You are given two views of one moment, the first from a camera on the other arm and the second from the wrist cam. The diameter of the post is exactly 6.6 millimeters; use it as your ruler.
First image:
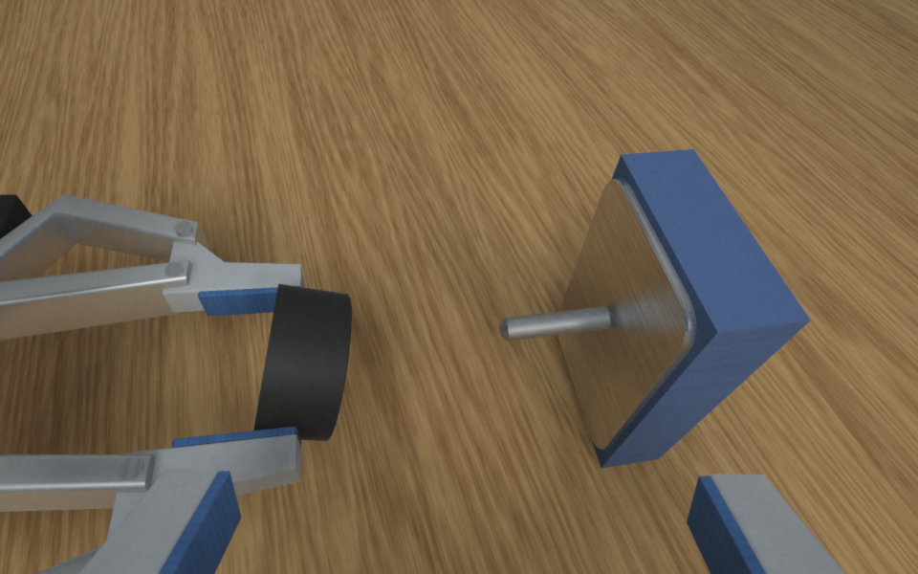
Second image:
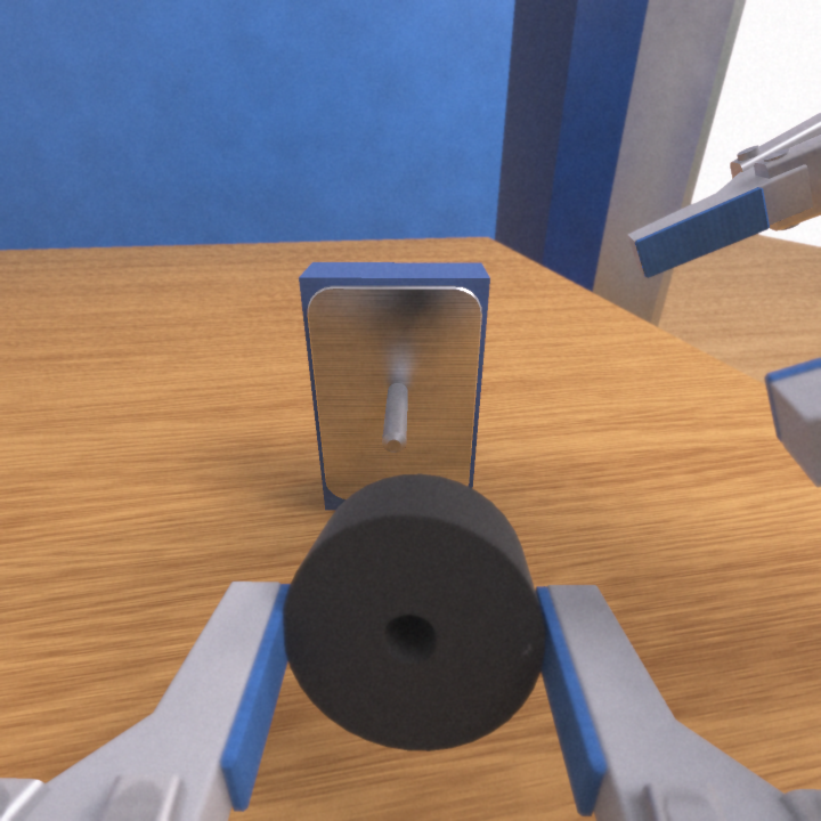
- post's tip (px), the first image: [500, 330]
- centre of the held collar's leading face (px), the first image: [337, 365]
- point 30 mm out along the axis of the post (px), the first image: [394, 342]
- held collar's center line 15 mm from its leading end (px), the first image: [276, 359]
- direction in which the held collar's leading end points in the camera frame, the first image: [0.93, 0.16, 0.33]
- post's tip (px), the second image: [394, 445]
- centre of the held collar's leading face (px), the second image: [419, 573]
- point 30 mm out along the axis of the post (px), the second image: [388, 524]
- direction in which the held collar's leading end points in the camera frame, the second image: [0.09, -0.19, 0.98]
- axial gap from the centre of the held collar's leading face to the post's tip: 45.3 mm
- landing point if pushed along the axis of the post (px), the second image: [417, 437]
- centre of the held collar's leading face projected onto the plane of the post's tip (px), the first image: [506, 344]
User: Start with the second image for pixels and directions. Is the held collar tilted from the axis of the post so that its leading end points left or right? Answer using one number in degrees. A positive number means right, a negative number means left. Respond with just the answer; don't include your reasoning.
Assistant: +5
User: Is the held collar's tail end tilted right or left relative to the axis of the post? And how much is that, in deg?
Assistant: left, 5°
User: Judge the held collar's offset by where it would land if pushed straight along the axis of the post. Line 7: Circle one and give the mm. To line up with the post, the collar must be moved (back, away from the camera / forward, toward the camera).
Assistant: Back, away from the camera, 2.8 mm
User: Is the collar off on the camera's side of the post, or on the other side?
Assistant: the camera's side
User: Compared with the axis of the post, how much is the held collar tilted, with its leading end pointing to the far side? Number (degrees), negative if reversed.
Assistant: +18
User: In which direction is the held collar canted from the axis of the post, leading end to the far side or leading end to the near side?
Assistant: far side
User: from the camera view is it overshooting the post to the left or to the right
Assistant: to the right
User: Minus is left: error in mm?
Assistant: 6.2 mm
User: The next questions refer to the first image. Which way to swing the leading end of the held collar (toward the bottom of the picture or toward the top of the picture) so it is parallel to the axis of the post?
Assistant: up
